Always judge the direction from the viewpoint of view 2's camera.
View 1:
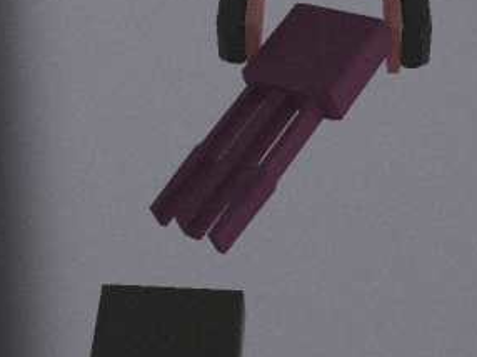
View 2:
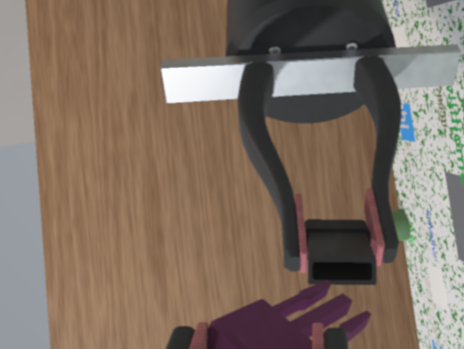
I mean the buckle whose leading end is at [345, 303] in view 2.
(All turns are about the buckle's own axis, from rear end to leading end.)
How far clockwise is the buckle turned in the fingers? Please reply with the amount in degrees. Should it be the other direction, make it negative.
25
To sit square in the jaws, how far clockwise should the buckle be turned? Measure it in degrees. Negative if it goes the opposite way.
-25
